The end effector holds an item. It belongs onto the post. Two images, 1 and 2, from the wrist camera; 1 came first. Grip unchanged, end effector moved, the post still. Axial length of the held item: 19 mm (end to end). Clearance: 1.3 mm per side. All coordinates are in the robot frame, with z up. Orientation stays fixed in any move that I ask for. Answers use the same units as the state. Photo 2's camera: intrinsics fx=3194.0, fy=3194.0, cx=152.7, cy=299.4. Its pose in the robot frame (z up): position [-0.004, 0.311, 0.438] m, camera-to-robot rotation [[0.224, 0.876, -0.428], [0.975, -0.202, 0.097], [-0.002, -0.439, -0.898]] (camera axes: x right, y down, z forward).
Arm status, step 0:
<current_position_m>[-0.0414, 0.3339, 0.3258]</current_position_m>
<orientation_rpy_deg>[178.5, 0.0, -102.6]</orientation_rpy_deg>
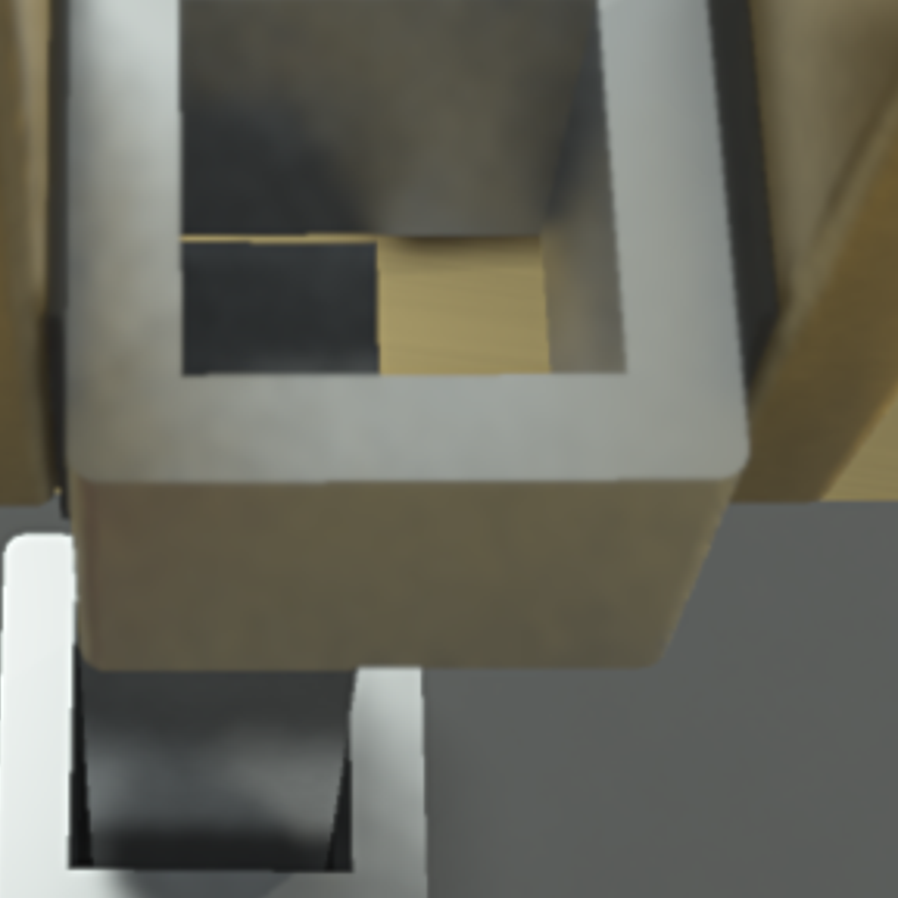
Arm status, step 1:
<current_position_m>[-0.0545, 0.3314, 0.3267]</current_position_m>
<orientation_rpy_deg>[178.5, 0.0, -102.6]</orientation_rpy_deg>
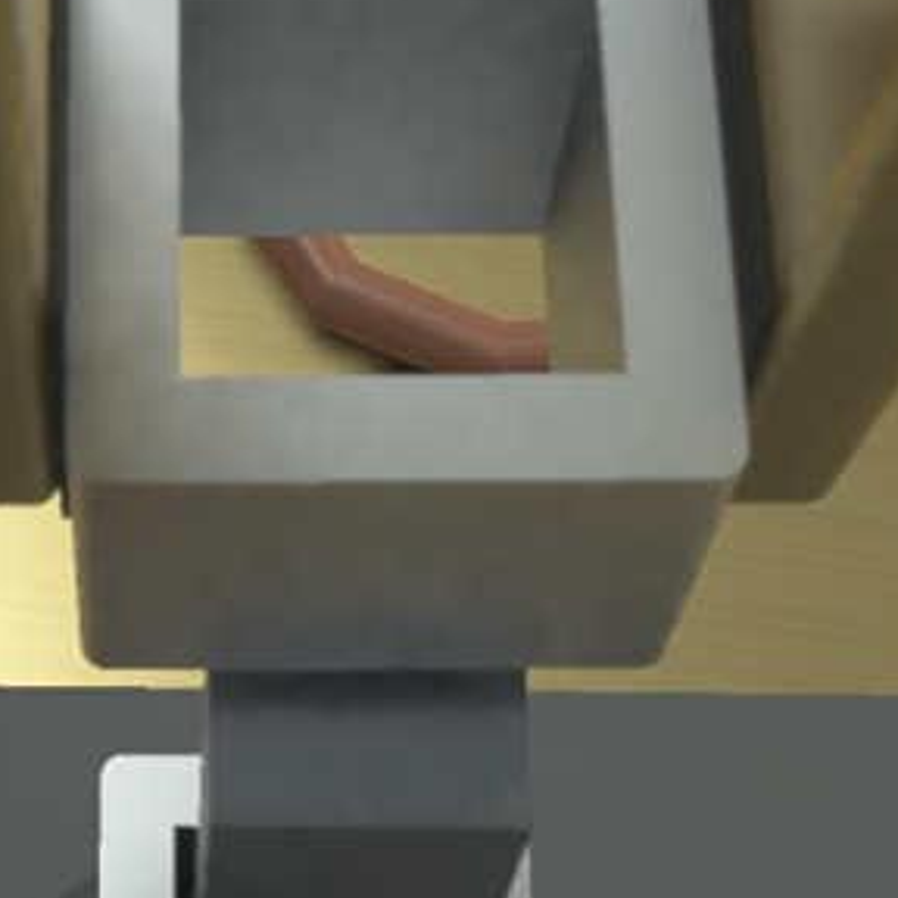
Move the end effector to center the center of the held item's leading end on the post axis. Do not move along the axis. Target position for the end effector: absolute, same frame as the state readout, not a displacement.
[-0.0443, 0.3290, 0.3267]
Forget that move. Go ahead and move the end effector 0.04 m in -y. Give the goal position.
[-0.0545, 0.2914, 0.3267]
